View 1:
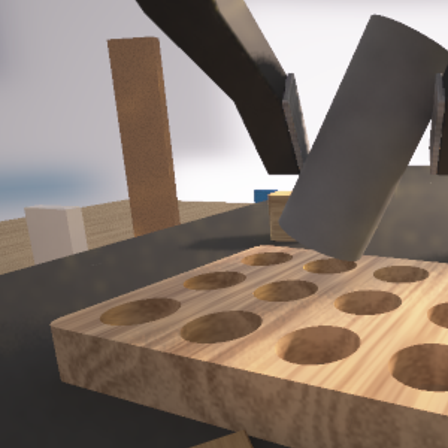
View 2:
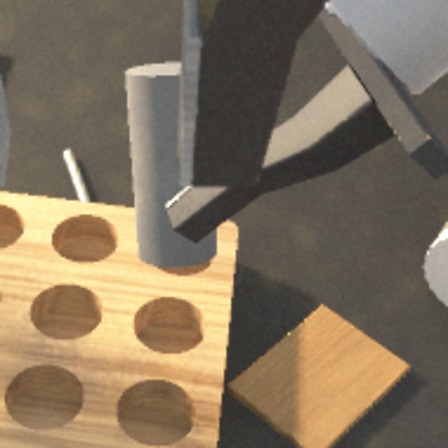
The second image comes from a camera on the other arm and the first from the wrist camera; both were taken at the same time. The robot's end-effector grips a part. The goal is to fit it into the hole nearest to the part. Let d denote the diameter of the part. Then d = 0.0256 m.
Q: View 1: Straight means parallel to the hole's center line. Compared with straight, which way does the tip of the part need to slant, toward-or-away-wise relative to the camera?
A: Toward the camera

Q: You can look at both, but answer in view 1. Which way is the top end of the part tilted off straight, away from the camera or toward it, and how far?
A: Toward the camera, 6 degrees

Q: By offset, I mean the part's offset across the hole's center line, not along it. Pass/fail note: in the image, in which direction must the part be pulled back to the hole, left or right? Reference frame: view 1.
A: Left

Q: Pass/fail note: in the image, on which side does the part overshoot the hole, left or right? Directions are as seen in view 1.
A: Right

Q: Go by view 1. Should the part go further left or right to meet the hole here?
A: left

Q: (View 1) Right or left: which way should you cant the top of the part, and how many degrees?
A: Left, 26 degrees

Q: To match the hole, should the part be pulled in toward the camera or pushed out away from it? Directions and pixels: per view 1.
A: Pushed out

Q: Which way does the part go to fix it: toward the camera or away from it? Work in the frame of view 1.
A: Away from the camera, 2 mm.

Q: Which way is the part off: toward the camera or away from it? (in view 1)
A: Toward the camera, 2 mm.
